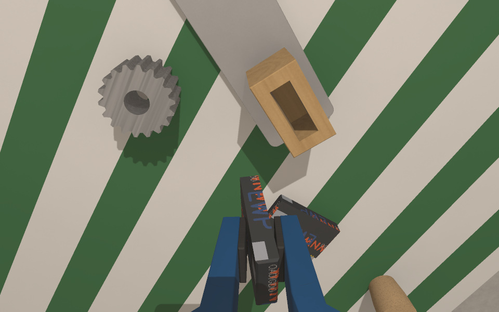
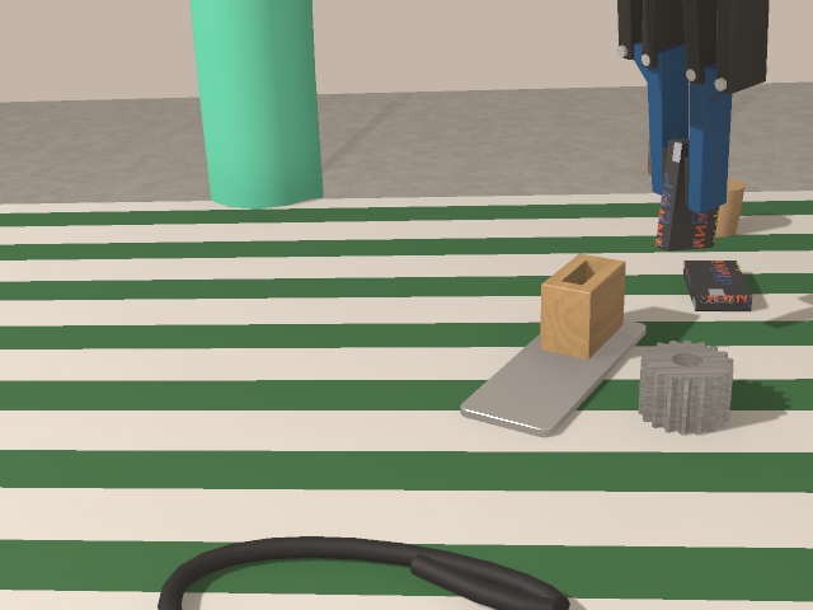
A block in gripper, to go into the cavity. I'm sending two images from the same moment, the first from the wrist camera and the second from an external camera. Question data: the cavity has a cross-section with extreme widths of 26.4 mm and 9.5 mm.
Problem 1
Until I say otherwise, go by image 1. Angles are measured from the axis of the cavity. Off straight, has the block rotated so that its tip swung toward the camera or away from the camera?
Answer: Toward the camera
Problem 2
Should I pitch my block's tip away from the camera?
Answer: Yes.
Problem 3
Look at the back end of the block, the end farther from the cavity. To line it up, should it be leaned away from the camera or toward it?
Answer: Toward it
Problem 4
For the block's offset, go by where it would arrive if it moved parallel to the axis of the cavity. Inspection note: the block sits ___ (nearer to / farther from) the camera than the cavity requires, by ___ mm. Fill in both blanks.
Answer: Farther from, 29.4 mm
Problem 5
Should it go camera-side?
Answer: Yes.
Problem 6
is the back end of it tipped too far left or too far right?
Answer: right
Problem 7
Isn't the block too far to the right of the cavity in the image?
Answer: No
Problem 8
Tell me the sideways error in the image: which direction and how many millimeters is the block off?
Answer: Left, 28.5 mm
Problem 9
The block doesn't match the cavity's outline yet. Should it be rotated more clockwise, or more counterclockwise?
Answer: It should be rotated more counterclockwise.
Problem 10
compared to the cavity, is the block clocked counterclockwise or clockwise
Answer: clockwise
